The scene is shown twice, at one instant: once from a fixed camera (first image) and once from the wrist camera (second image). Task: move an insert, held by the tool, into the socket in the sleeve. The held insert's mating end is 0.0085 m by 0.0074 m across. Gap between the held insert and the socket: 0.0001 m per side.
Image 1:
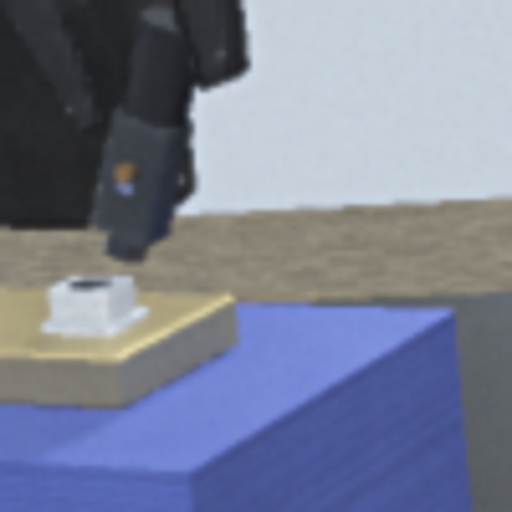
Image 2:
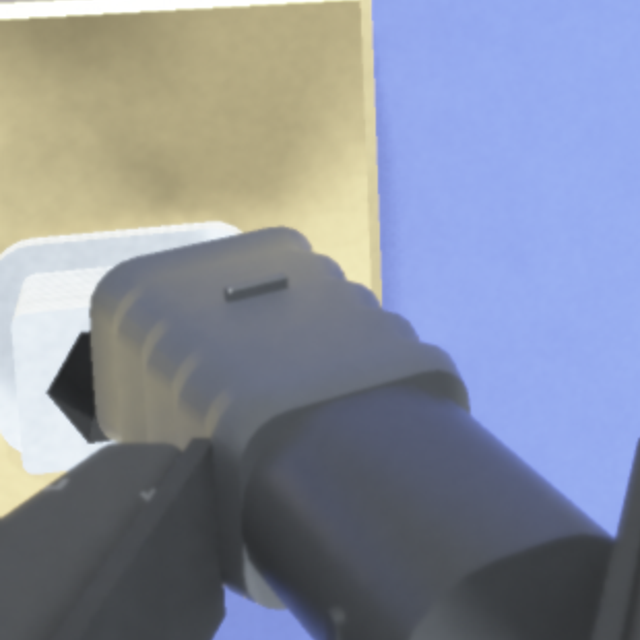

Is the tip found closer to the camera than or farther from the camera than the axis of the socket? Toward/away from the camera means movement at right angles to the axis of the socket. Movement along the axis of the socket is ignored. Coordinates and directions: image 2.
closer
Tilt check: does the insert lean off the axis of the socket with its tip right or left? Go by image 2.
left
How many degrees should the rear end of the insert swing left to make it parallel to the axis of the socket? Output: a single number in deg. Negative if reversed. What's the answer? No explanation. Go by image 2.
20
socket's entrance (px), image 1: [90, 283]
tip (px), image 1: [124, 254]
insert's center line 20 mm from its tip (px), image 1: [146, 153]
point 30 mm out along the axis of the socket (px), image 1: [73, 119]
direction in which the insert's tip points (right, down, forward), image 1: [-0.20, 0.91, 0.37]
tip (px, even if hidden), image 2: [178, 303]
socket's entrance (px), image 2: [123, 383]
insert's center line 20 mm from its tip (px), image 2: [304, 431]
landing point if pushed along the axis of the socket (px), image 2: [180, 280]
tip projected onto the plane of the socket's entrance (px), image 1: [127, 274]
